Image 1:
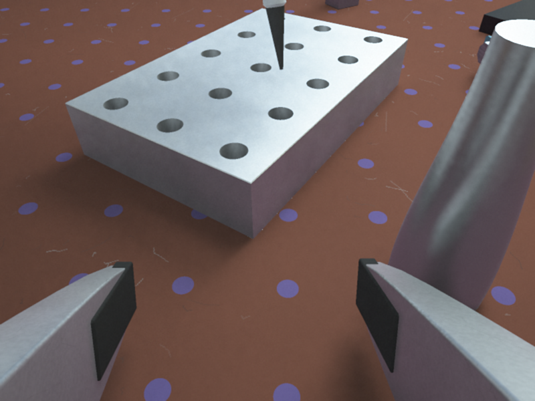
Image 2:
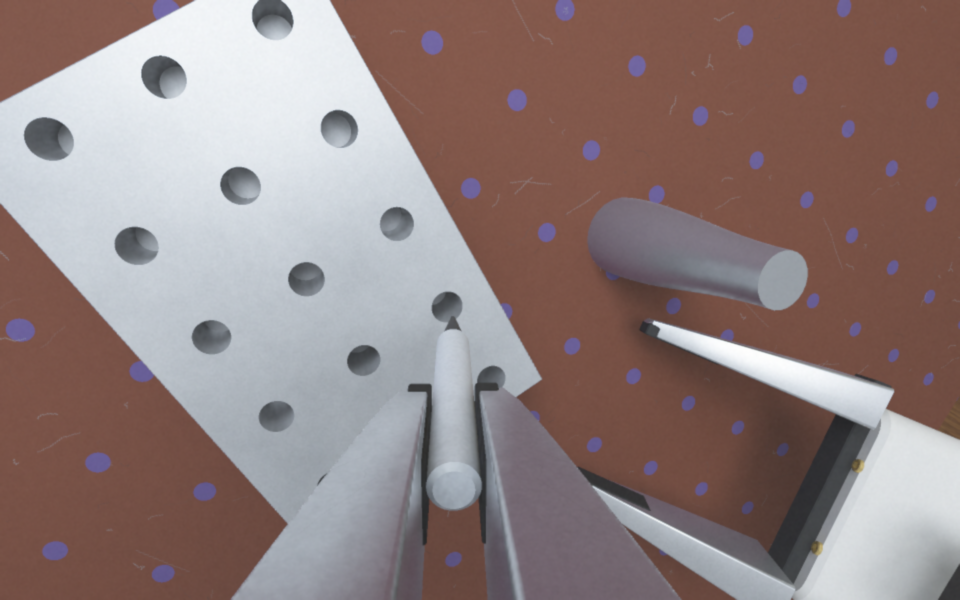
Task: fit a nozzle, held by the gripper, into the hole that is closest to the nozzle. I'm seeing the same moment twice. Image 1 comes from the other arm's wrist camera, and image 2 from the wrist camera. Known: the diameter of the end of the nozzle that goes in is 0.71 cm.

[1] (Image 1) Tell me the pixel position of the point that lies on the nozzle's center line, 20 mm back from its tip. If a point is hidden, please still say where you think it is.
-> (275, 13)
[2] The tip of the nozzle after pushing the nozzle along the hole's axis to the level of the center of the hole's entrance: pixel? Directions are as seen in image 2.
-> (438, 303)
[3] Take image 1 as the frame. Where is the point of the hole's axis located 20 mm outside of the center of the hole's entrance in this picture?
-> (281, 67)
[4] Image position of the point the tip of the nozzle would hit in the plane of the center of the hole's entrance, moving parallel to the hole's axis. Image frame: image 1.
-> (280, 109)
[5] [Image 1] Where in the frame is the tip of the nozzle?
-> (281, 69)
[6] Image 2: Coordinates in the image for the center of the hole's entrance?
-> (447, 306)
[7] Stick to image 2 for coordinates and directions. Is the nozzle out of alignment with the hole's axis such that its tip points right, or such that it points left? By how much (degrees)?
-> right, 15 degrees
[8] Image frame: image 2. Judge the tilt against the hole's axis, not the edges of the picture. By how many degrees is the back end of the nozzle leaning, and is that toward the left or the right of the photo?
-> 15°, toward the left.
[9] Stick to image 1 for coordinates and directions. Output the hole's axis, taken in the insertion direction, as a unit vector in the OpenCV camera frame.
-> [0.01, 0.74, 0.67]
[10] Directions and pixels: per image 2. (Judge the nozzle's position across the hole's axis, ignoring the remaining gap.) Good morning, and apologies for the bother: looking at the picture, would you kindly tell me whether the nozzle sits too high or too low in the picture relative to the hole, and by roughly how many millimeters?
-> Too high, by 2 mm
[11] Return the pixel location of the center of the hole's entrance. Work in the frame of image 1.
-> (280, 113)
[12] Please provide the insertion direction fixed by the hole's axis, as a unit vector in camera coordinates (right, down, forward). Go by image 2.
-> [-0.31, -0.25, 0.92]
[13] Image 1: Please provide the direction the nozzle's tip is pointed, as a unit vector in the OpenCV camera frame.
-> [0.12, 0.87, 0.48]
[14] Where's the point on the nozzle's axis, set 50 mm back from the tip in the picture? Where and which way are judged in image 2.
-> (453, 386)
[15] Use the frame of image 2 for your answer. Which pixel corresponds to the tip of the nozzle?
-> (452, 318)
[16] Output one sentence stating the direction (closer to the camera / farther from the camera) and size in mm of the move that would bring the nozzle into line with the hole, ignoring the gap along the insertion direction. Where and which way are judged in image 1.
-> Move it 3 mm closer to the camera.
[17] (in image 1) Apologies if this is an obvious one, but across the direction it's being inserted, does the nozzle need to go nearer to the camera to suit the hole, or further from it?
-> nearer
